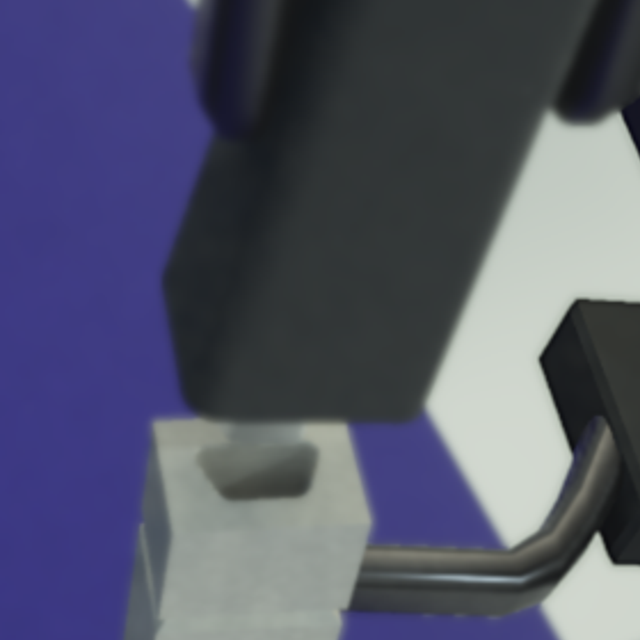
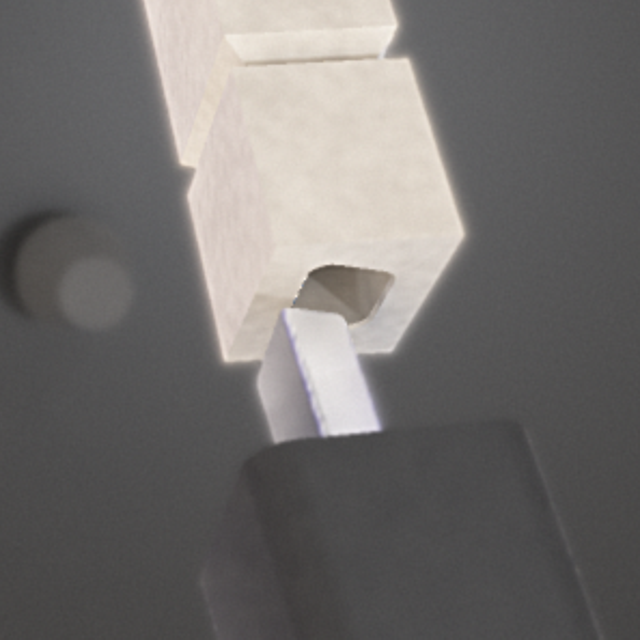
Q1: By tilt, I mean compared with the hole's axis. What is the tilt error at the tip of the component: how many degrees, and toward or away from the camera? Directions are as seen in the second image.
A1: 4° away from the camera

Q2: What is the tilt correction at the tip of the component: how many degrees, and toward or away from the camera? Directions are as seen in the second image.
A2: 4° toward the camera

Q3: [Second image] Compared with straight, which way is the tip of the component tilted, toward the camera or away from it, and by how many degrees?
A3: Away from the camera, 4°

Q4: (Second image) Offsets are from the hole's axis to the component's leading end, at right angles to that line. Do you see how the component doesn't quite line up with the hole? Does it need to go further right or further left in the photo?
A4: It needs to go further right.

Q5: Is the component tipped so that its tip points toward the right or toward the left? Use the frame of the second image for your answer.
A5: Its tip points toward the left.

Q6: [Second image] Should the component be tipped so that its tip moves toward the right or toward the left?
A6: Its tip should move toward the right.

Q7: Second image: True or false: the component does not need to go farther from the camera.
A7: False
